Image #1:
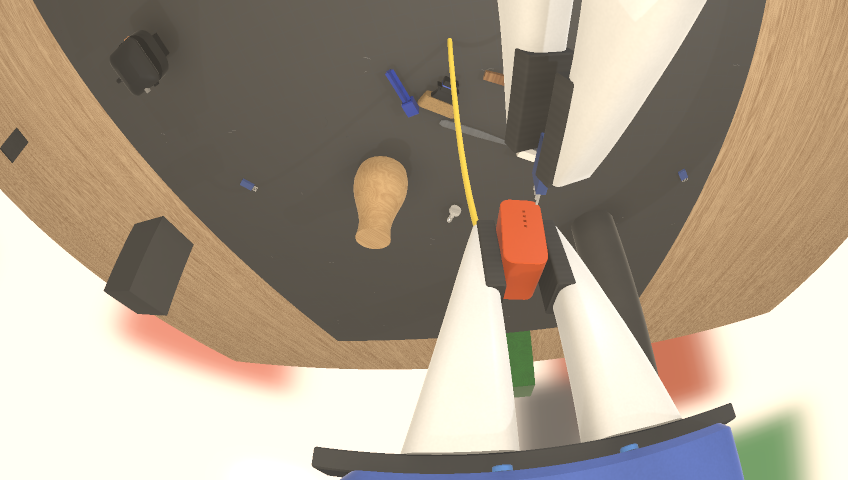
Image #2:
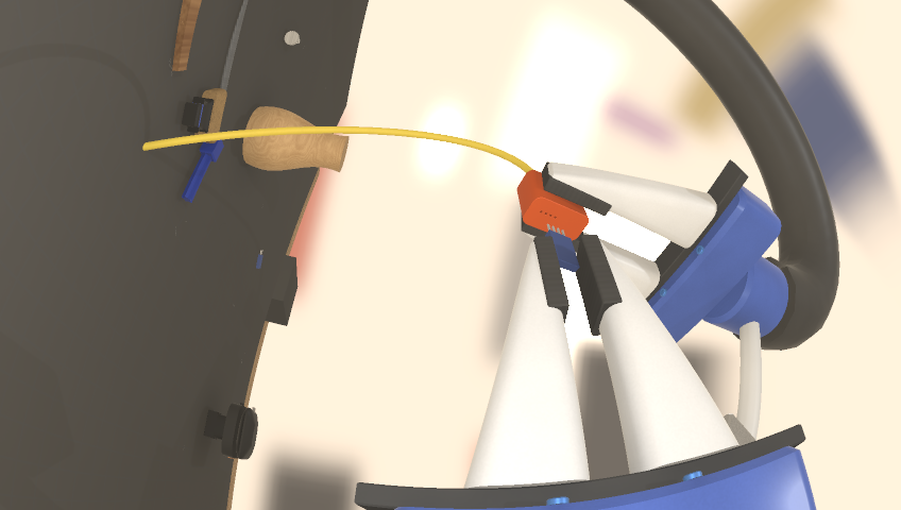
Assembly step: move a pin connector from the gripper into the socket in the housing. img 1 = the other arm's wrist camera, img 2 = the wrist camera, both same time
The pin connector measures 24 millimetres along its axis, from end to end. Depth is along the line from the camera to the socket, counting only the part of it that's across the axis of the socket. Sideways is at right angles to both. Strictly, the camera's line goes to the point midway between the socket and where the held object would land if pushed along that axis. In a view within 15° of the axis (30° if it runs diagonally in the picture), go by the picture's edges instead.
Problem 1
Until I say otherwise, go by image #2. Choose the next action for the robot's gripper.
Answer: Shift the pin connector 1.4 mm to the left and 1.3 mm further from the camera. Then push it straight in.
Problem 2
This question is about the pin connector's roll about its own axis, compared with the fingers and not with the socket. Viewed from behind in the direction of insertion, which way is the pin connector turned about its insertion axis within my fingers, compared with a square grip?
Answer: Clockwise
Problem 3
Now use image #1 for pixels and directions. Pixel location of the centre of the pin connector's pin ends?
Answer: [535, 196]
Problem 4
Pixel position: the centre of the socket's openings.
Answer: [524, 218]
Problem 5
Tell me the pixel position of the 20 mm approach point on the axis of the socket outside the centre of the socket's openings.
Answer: [534, 178]
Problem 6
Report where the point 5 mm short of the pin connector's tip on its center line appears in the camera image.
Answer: [538, 186]
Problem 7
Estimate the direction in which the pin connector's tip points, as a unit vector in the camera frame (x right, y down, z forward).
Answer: [0.04, 0.64, 0.77]
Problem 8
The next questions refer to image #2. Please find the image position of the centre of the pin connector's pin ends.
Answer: [555, 227]
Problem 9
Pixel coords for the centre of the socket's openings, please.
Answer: [548, 214]
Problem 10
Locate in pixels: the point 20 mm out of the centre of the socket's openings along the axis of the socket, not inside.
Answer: [556, 243]
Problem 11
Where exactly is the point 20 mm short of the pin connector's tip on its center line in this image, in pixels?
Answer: [564, 259]
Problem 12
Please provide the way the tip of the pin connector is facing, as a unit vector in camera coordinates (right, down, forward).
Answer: [0.03, -0.67, 0.75]
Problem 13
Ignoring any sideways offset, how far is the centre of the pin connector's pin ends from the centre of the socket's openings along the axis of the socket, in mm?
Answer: 11.6 mm
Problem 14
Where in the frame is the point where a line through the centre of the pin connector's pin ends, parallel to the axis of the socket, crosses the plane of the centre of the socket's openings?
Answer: [550, 211]
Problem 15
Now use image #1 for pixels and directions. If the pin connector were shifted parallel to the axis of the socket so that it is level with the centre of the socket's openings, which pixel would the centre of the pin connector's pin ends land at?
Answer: [529, 218]
